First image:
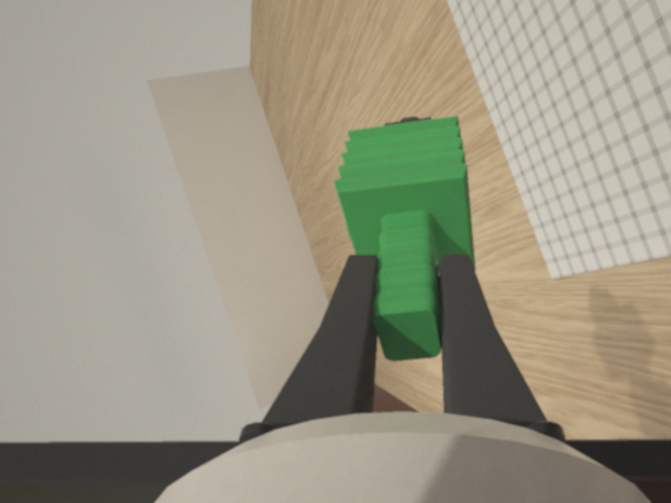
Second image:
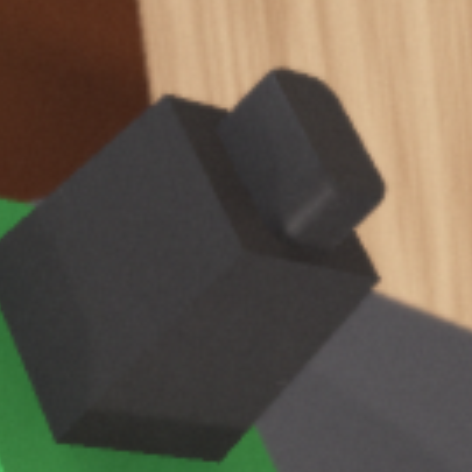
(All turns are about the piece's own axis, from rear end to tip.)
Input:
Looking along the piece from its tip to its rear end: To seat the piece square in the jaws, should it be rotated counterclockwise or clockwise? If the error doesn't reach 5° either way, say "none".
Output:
counterclockwise

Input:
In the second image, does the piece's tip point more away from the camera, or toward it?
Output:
toward

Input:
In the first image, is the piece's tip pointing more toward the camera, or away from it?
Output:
away
